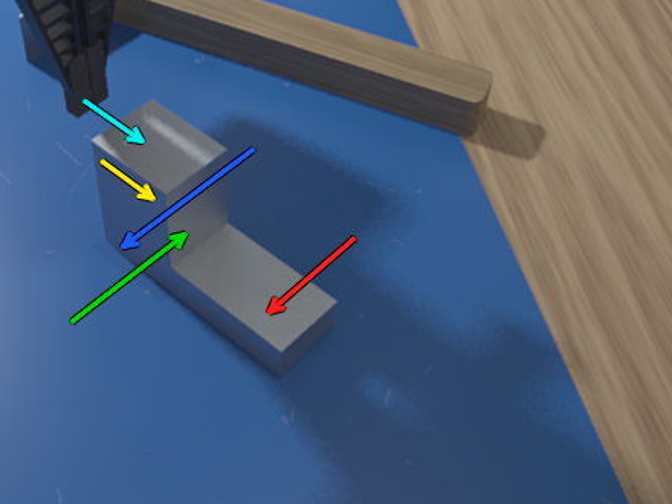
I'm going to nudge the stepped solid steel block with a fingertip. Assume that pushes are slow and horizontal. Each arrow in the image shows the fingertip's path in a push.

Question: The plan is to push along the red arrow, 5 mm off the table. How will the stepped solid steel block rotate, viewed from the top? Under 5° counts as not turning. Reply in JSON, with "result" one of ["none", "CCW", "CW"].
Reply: {"result": "CW"}
